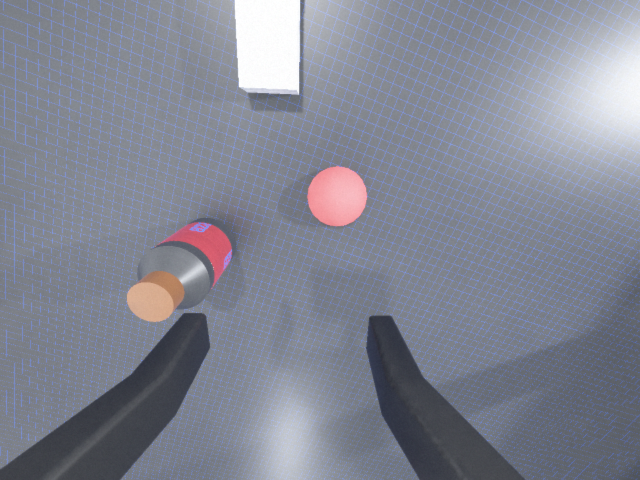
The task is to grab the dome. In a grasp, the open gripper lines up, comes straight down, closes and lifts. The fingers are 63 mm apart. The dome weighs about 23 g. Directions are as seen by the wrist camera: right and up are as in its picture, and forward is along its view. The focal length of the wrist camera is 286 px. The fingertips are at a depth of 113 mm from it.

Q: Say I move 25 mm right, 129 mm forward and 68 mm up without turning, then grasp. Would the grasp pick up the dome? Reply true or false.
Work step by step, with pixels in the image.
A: Open fingertips: [297, 202] and [372, 203]
Their height above the table: 17 mm
Way in: clear.
The fingers overlap it by 10 mm from their tips.
They meet a corner or a slope.
That's too steep for friction to hold.
Answer: false

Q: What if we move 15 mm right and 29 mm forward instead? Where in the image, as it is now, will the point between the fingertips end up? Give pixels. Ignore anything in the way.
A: [325, 313]

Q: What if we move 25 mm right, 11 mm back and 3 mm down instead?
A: [353, 352]

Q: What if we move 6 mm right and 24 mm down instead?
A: [304, 393]

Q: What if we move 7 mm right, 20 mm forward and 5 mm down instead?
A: [308, 328]

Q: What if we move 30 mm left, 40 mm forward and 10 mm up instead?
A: [241, 288]

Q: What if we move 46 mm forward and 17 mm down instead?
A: [297, 337]

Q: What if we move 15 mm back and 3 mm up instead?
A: [283, 338]

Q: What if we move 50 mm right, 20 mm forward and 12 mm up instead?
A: [400, 294]
